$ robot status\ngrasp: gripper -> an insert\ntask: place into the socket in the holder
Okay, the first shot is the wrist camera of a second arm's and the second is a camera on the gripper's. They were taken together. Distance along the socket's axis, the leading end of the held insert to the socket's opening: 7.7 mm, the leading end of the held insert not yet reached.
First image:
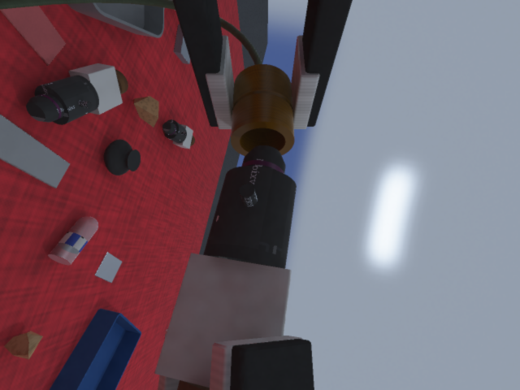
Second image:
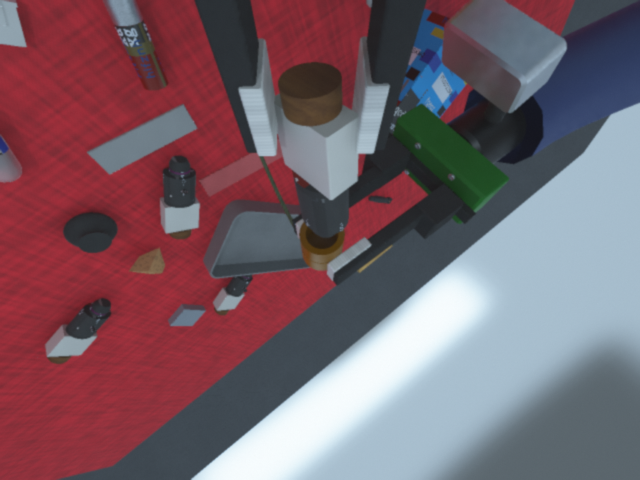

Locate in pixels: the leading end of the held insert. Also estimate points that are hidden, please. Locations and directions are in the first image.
(266, 154)

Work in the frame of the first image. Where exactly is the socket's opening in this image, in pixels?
(262, 142)

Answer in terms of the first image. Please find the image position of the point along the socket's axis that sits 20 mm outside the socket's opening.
(262, 182)

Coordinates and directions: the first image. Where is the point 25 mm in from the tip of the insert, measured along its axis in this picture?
(255, 208)

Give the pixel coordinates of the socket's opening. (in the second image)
(322, 233)

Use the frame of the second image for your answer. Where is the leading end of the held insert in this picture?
(326, 228)

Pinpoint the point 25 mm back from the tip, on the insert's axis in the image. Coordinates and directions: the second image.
(323, 201)

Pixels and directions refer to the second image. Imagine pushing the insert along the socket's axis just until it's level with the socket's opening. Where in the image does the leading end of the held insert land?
(326, 233)

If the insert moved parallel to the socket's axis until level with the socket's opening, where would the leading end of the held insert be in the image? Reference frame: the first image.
(266, 139)

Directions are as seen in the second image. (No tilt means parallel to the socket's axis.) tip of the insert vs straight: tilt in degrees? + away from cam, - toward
-10°

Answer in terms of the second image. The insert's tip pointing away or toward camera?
toward

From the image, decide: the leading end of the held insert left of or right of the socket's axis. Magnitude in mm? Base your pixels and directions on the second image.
2.7 mm right

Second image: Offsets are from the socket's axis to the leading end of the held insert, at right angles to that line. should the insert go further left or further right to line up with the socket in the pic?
further left

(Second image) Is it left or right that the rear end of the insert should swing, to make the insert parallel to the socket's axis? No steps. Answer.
Right

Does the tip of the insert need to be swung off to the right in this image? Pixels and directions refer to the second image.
No.
